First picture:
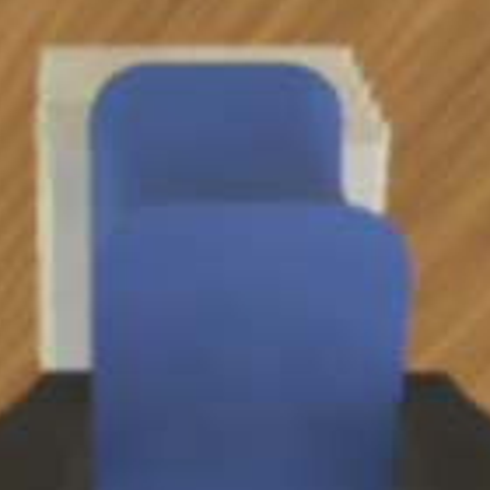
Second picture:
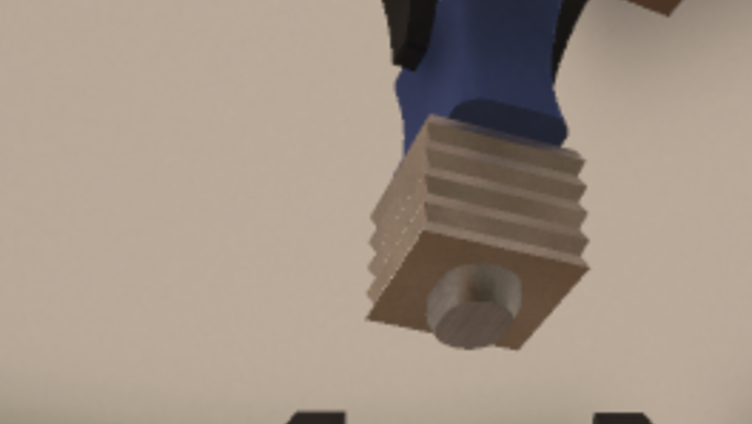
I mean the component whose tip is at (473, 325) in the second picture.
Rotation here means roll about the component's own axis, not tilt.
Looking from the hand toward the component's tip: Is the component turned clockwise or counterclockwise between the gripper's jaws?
Clockwise
